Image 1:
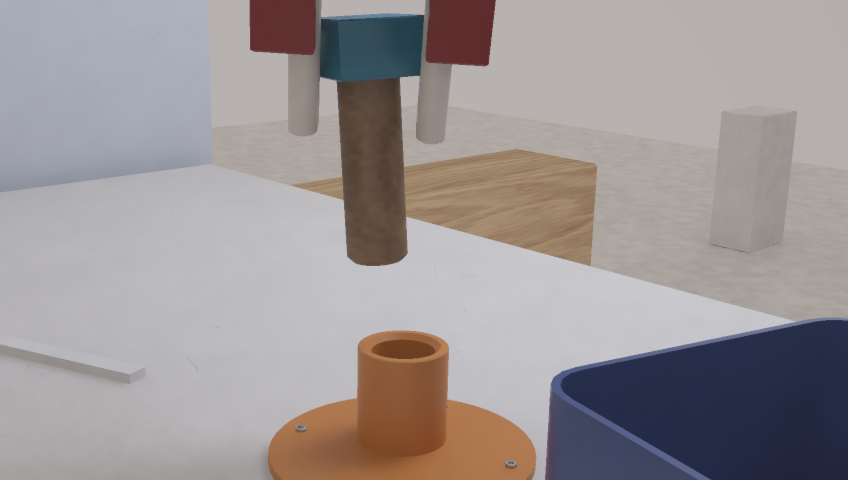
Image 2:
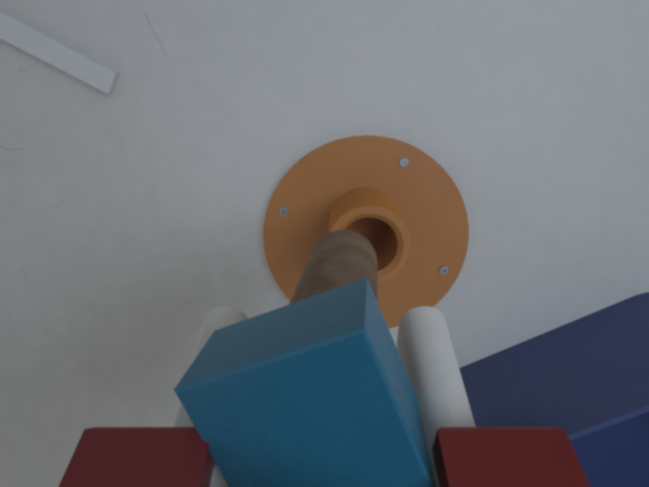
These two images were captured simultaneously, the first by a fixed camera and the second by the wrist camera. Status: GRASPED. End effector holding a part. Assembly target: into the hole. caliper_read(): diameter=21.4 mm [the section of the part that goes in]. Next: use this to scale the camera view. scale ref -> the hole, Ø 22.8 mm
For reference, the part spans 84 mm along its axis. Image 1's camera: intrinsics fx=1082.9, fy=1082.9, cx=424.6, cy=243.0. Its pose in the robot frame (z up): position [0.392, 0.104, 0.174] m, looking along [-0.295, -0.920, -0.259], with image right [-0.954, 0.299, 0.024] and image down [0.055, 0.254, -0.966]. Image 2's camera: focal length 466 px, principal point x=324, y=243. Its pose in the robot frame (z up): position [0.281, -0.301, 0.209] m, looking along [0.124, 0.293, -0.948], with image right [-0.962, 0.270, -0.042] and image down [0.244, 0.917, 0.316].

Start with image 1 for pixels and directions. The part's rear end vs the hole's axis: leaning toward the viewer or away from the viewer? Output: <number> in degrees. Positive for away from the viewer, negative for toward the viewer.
1
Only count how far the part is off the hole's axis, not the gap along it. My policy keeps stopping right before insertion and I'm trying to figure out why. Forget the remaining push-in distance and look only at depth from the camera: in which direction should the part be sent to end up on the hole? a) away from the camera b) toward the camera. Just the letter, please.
b
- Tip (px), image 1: x=377, y=259
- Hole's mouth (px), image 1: x=403, y=345
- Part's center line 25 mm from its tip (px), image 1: x=374, y=189
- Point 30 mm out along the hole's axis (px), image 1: x=405, y=264
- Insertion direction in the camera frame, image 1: [-0.02, 0.97, 0.26]
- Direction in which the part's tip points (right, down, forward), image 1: [0.04, 0.97, 0.24]
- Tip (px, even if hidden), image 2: x=343, y=260
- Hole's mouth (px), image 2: x=368, y=247
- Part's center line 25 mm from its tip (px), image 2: x=337, y=291
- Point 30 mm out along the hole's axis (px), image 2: x=373, y=277
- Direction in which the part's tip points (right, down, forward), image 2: [0.11, -0.30, 0.95]
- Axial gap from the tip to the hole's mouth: 30 mm
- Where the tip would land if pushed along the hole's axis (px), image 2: x=343, y=232
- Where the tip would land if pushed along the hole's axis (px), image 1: x=376, y=339
